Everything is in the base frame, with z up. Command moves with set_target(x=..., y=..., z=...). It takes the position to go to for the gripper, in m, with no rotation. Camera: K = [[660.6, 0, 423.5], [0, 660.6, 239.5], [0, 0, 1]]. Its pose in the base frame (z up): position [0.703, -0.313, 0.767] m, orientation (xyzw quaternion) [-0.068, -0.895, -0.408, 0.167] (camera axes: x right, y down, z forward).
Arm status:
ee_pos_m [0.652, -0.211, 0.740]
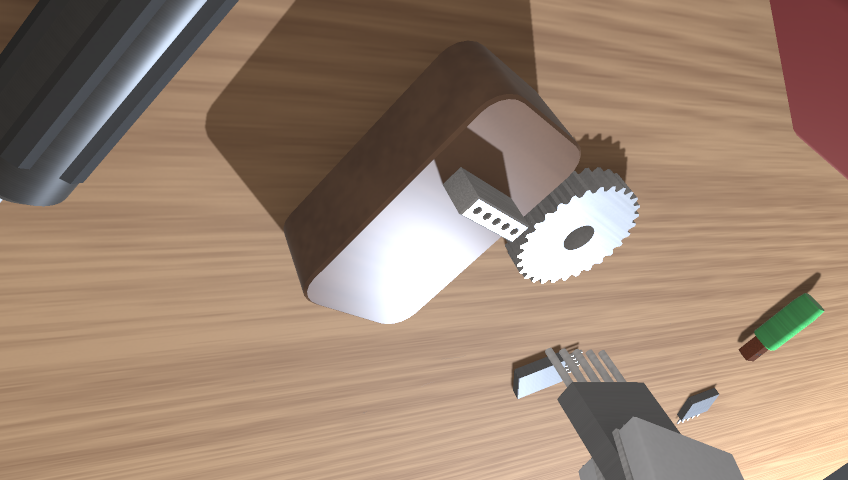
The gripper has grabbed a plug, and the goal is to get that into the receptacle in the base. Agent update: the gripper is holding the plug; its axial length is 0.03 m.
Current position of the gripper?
[0.652, -0.211, 0.740]

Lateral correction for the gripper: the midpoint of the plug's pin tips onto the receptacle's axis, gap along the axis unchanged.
set_target(x=0.652, y=-0.211, z=0.740)
